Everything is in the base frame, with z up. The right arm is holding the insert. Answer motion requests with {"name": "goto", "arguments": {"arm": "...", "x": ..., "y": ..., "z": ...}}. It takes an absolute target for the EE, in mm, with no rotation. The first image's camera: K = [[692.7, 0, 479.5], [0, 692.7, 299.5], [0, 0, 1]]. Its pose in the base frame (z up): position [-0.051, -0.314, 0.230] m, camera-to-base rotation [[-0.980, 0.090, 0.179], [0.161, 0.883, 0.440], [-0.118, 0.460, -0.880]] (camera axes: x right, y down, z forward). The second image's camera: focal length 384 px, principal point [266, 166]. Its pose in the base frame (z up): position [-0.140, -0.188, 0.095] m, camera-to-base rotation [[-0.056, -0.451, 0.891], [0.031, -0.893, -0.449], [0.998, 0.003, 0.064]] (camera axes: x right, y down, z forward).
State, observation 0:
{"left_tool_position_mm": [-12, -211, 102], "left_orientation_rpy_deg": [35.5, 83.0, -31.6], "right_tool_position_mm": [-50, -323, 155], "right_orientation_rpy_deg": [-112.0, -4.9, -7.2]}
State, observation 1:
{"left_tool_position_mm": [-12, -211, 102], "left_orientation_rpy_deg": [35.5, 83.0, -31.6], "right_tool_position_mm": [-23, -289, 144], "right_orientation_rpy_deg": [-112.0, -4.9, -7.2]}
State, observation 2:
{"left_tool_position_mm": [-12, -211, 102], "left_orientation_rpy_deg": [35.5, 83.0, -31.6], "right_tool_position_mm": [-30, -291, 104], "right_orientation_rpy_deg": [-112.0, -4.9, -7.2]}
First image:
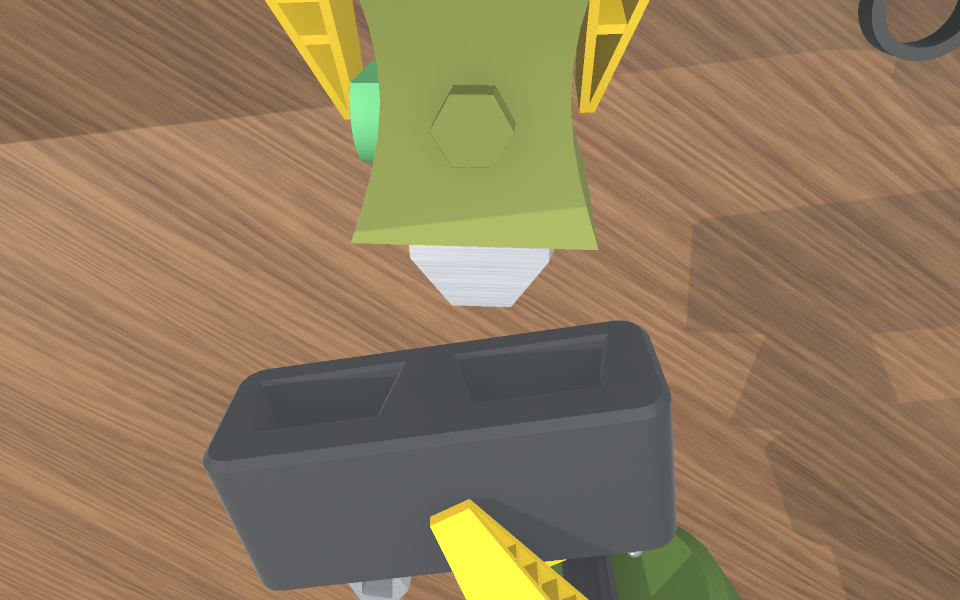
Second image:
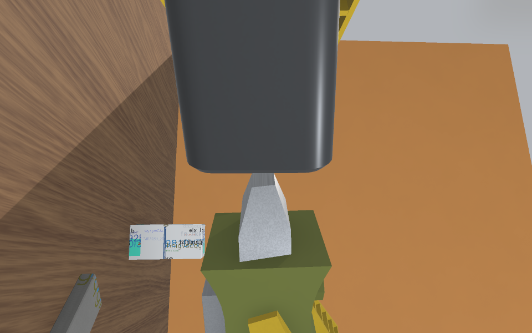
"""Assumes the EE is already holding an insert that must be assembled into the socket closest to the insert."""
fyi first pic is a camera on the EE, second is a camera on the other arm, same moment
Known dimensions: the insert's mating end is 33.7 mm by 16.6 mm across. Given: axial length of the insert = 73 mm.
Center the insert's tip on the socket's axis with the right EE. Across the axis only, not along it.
{"name": "goto", "arguments": {"arm": "right", "x": -38, "y": -291, "z": 103}}
